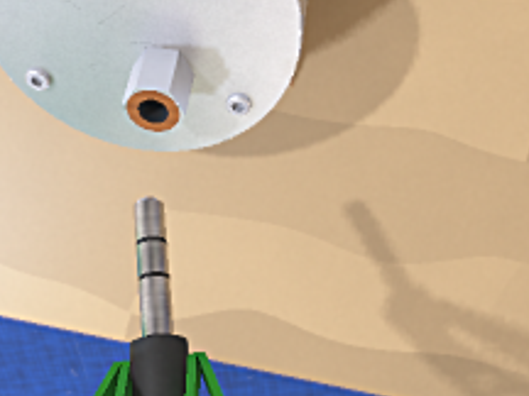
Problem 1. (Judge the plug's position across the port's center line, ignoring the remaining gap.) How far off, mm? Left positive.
-3.7 mm

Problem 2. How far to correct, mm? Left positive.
3.7 mm

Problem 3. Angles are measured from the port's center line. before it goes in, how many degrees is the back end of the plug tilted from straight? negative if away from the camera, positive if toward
-11°

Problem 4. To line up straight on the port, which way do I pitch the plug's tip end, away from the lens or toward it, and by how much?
Away from the lens, 11°

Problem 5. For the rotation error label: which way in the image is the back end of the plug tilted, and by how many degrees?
Right, 16°

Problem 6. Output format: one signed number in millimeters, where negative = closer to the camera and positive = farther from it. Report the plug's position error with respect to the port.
-1.4

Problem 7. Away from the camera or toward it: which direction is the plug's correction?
Away from the camera.
